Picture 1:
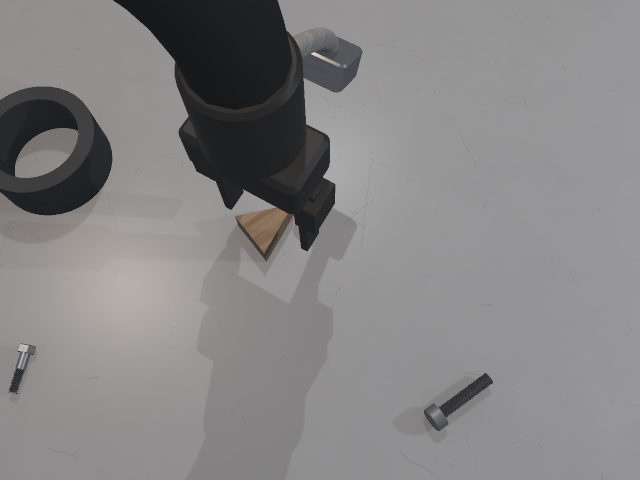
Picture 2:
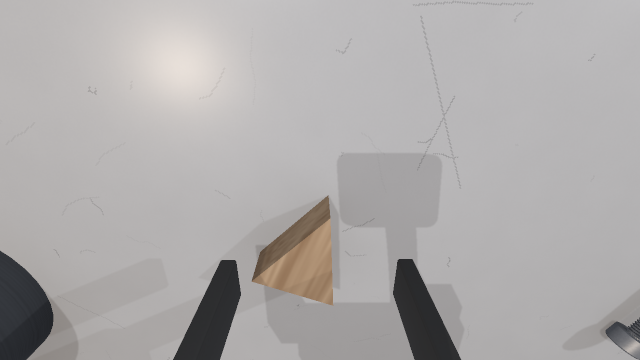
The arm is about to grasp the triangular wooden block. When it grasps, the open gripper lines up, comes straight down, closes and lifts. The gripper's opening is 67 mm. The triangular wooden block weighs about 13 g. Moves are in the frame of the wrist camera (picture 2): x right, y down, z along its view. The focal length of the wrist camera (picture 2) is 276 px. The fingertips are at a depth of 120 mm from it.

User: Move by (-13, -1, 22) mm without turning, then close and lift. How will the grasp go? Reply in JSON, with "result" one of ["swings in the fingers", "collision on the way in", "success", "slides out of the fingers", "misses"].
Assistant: {"result": "success"}
